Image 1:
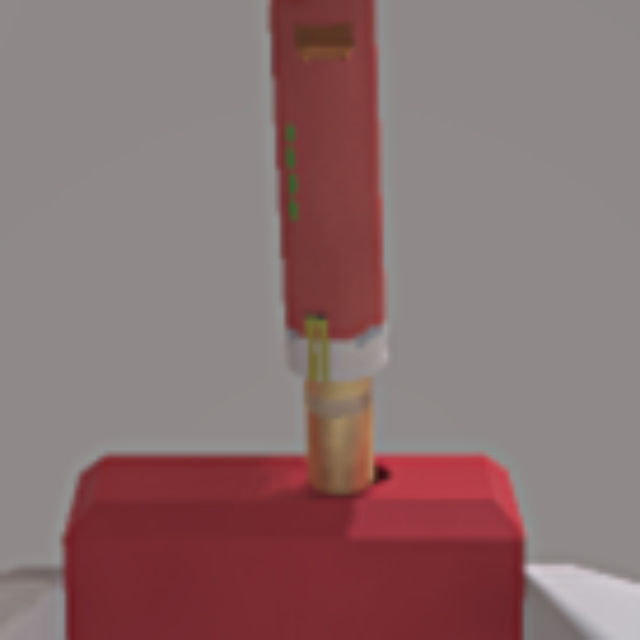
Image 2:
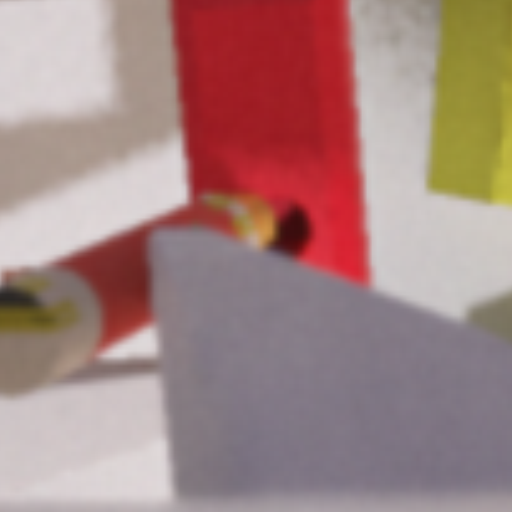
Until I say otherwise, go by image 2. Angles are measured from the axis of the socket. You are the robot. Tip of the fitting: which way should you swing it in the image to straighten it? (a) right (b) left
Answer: b
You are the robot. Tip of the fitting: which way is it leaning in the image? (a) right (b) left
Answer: a
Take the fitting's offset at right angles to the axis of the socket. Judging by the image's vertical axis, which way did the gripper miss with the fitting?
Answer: Up
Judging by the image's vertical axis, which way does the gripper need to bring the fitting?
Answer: Down
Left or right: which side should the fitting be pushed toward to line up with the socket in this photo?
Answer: right
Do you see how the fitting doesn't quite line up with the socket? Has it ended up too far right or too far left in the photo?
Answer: It's ended up too far left.
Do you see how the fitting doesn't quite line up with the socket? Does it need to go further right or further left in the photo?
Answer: It needs to go further right.
